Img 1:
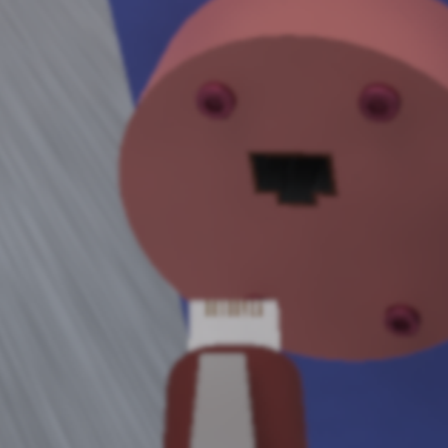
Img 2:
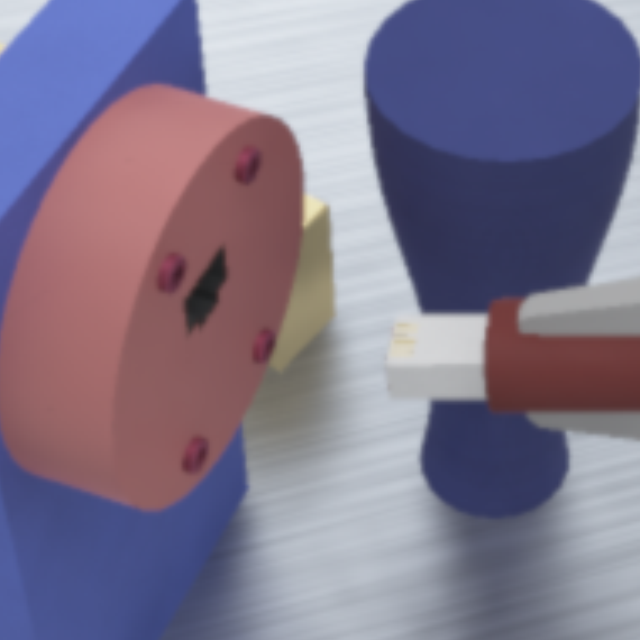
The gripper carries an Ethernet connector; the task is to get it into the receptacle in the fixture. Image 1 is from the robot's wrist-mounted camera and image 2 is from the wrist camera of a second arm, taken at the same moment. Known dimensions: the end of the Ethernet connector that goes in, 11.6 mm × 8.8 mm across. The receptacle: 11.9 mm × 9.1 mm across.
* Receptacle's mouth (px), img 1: (292, 173)
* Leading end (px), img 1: (233, 319)
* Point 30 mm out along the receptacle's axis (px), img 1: (244, 306)
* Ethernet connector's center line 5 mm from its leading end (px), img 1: (233, 341)
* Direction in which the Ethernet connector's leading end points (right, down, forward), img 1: [0.00, -0.52, 0.86]
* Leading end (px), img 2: (392, 356)
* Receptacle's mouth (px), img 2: (205, 289)
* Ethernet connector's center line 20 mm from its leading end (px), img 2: (524, 355)
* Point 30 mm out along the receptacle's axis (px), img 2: (385, 343)
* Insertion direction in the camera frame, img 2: [-0.95, -0.24, 0.22]
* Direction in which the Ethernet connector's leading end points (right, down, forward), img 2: [-1.00, 0.02, 0.08]
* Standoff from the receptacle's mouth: 32 mm
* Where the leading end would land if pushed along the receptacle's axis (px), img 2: (202, 299)
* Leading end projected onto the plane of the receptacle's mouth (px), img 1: (285, 178)
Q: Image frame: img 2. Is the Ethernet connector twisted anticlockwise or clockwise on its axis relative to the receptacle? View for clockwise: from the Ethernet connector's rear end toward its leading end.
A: Clockwise
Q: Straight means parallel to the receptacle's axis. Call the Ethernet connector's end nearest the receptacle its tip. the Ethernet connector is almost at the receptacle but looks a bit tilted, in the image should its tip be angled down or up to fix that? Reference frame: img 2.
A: its tip should be angled up.
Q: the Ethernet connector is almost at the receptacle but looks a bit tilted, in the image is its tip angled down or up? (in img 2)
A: its tip is angled down.
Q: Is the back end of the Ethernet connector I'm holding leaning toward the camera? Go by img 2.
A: No.
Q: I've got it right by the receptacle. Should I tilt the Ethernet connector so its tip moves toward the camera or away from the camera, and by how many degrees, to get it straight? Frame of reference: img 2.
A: Tip away from the camera, 4.6°
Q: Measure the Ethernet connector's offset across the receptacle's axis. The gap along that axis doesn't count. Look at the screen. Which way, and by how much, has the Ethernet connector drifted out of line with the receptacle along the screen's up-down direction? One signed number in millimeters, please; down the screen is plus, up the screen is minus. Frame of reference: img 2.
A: +2 mm
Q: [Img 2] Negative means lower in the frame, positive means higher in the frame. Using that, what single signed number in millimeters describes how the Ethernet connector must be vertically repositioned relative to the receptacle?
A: +2 mm
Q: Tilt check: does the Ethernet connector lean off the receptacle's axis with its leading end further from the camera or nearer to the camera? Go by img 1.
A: Further
